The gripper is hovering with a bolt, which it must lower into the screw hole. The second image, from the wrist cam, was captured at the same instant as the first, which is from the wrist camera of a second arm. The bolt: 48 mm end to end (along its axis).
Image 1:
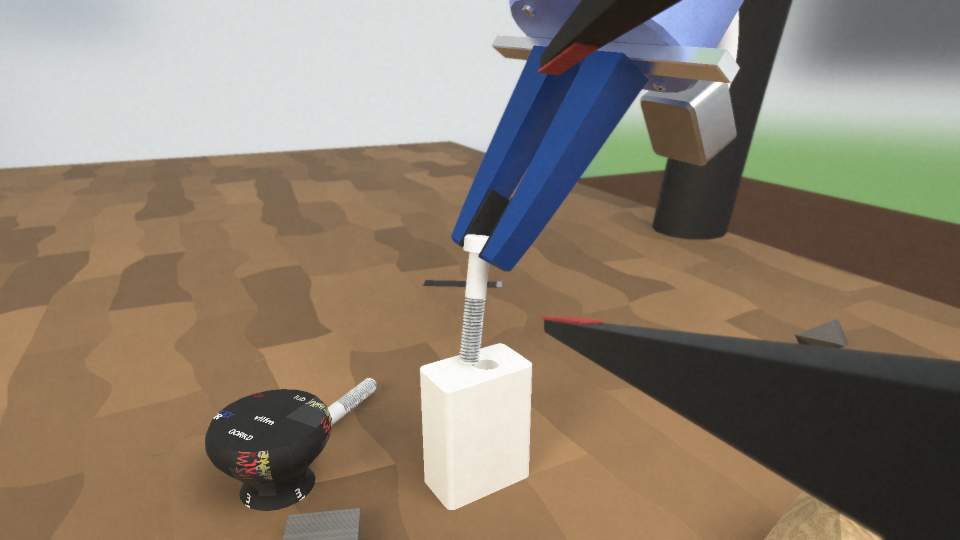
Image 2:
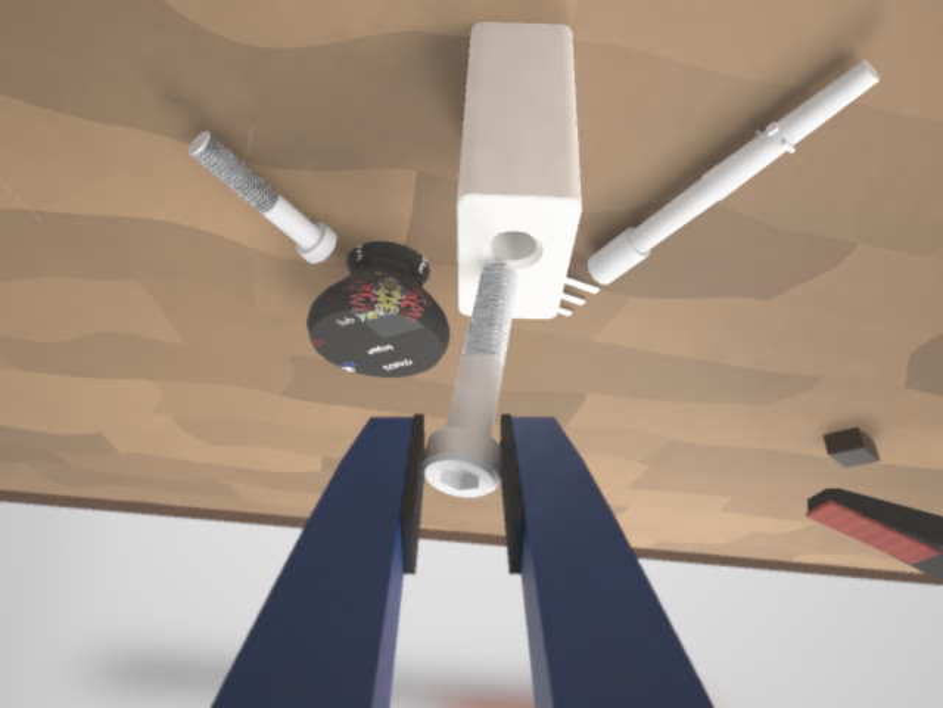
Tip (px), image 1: [469, 361]
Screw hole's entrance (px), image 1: [486, 362]
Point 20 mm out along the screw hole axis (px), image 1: [486, 314]
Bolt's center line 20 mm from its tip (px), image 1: [474, 310]
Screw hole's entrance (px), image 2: [513, 251]
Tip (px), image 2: [499, 275]
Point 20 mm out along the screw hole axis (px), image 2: [511, 337]
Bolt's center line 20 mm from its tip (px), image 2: [485, 346]
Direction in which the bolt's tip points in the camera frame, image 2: [0.17, -0.74, 0.65]
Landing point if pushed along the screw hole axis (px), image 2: [499, 270]
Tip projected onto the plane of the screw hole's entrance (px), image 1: [469, 364]

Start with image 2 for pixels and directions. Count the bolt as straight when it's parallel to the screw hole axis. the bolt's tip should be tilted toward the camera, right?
yes

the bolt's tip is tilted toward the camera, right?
no

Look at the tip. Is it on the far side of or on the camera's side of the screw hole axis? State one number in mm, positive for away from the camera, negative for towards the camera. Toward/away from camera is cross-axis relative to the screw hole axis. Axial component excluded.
6

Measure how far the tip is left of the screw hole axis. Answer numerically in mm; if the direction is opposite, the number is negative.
3

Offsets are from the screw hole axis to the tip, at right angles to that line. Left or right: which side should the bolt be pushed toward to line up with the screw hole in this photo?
right
